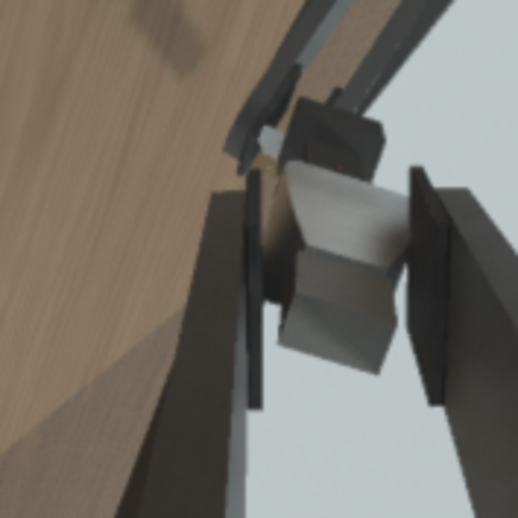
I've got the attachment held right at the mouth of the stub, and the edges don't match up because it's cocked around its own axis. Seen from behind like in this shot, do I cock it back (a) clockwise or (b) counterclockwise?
a

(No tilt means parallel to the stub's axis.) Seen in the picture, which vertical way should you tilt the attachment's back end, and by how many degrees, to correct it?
Up, 19°

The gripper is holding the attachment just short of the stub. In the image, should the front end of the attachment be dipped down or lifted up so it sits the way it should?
down

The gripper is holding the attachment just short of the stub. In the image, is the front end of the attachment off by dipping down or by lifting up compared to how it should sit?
up

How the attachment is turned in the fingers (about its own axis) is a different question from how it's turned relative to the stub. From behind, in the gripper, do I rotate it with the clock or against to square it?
against

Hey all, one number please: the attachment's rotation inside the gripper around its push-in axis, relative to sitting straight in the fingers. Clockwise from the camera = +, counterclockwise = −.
18°

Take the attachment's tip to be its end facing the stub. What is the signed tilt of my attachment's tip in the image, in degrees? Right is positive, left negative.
2°

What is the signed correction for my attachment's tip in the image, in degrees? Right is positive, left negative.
-2°

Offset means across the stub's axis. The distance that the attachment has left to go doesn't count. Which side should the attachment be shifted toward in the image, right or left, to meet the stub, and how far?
Left, 9.2 mm

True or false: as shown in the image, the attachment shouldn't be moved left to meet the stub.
False
